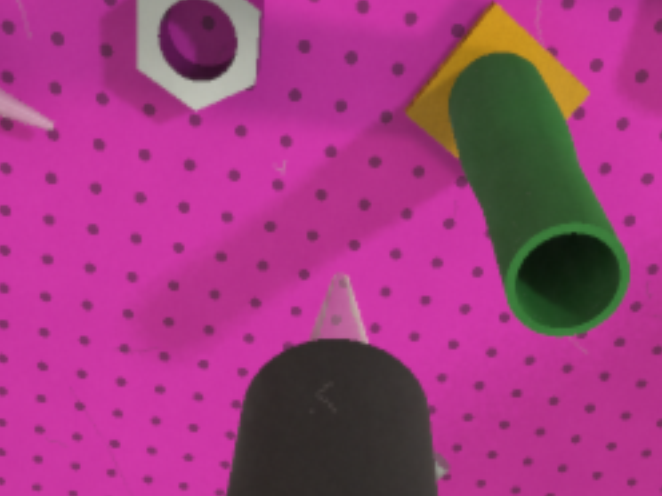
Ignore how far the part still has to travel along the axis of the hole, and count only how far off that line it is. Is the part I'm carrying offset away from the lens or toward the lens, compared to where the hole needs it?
It's offset toward the lens.
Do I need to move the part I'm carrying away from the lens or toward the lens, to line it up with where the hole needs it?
I need to move it away from the lens.
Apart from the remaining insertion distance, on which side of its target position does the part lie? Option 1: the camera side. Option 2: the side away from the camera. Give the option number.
1
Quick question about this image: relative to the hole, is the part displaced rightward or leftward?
It's displaced leftward.
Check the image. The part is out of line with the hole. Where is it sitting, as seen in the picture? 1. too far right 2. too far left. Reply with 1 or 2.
2
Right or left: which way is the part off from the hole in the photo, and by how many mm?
Left, 31.2 mm
